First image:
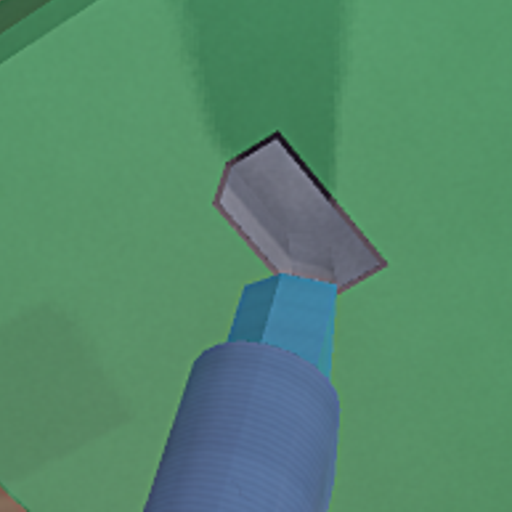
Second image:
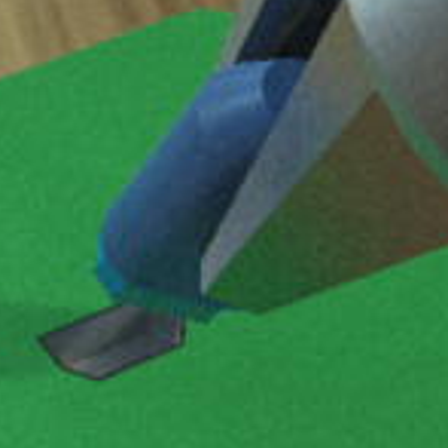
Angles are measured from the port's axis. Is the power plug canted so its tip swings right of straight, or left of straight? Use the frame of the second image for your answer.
Left
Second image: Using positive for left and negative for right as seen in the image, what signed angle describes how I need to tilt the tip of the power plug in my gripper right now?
-13.8°
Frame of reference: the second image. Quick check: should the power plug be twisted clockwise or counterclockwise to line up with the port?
counterclockwise
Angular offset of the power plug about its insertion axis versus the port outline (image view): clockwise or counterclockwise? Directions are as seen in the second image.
clockwise
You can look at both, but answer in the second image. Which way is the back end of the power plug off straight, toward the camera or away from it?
Toward the camera, by 14.3°.
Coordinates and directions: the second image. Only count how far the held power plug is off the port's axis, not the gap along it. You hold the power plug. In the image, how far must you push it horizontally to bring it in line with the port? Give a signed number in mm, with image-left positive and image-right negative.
+3.3 mm
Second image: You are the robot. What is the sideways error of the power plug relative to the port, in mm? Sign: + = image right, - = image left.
+3.3 mm
